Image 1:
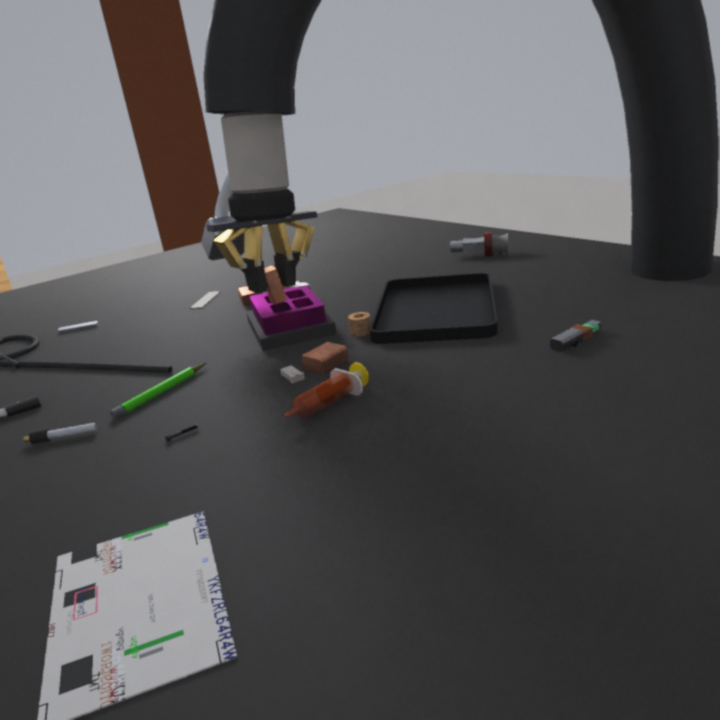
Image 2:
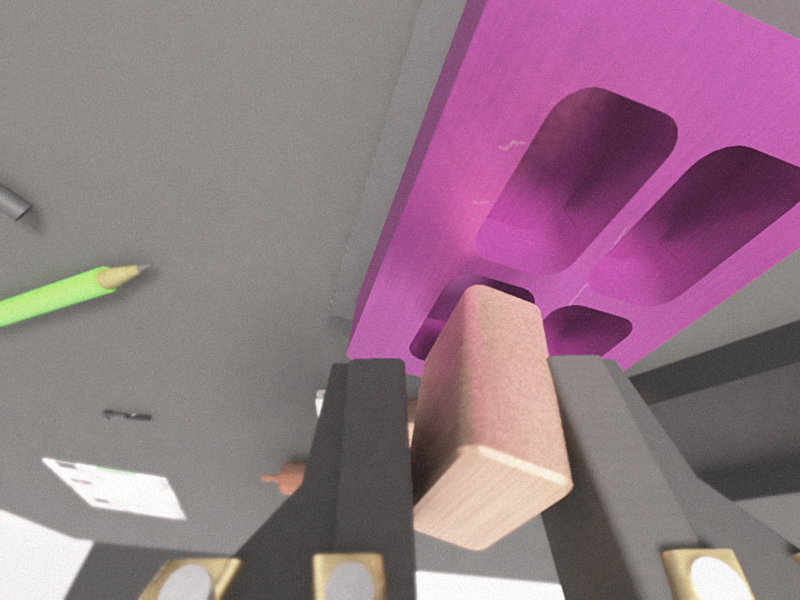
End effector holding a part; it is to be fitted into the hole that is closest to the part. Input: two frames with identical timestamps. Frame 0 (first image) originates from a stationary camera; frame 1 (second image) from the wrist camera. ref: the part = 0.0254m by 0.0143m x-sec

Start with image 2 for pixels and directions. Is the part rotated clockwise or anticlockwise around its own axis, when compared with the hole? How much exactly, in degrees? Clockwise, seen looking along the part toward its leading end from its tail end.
anticlockwise, 1°
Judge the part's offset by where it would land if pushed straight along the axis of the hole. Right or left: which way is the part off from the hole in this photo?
It's off to the right.
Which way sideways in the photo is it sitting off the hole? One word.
right
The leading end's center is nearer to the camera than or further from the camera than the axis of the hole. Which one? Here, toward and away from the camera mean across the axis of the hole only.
nearer
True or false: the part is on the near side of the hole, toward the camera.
True
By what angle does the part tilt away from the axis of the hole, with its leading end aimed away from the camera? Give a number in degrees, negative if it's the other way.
9
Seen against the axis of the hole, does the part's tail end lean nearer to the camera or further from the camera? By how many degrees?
nearer, 9°
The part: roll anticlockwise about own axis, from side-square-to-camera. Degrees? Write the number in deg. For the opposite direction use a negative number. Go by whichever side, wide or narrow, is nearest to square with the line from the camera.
-25
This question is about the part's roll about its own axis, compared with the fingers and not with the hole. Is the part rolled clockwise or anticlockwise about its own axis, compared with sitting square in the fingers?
clockwise
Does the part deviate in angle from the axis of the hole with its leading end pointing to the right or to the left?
right
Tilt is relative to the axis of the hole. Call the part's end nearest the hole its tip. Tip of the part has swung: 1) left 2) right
2
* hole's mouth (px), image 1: (280, 307)
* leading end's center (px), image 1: (278, 300)
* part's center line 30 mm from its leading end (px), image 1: (268, 271)
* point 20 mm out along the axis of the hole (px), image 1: (277, 287)
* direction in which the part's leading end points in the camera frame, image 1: [0.29, 0.88, 0.36]
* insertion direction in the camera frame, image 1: [0.12, 0.90, 0.42]
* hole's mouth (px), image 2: (466, 328)
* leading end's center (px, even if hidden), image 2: (477, 339)
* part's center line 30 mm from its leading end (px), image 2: (474, 491)
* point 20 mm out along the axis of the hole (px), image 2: (474, 415)
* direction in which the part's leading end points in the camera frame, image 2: [0.20, -0.60, 0.77]
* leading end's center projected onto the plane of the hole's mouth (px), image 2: (474, 316)
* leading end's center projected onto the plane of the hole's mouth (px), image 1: (279, 306)
